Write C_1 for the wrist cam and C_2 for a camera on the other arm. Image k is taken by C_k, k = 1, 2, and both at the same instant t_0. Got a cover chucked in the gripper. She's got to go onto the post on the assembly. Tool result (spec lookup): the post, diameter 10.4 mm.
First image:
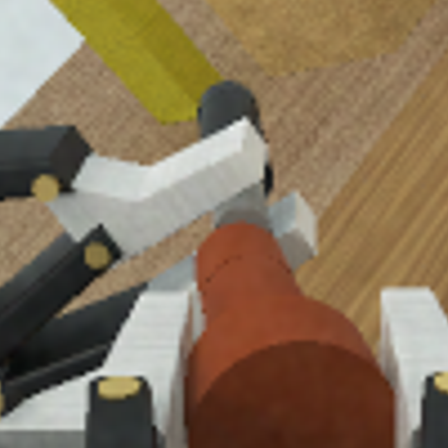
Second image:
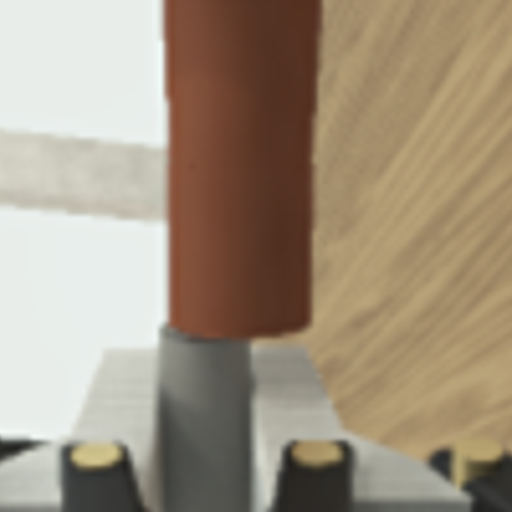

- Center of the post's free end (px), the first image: (242,235)
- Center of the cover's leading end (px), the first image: (239,265)
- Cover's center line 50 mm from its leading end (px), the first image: (280,391)
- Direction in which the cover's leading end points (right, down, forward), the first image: [-0.13, -0.29, 0.95]
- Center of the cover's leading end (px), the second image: (238,323)
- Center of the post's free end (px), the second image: (204,328)
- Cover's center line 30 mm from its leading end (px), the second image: (241,42)
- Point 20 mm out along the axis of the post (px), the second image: (202,150)
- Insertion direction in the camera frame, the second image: [0.01, 0.97, 0.23]
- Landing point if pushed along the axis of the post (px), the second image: (238,337)
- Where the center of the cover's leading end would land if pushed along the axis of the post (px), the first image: (238,262)
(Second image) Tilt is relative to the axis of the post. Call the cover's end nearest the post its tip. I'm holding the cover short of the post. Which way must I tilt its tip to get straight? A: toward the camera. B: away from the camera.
B
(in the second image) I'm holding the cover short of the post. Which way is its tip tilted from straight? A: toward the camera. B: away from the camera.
A
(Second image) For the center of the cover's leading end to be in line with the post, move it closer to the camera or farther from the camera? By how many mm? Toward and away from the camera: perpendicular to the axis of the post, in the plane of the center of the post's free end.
Farther, 3 mm
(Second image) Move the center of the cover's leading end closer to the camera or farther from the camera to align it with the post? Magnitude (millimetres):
Farther, 3 mm
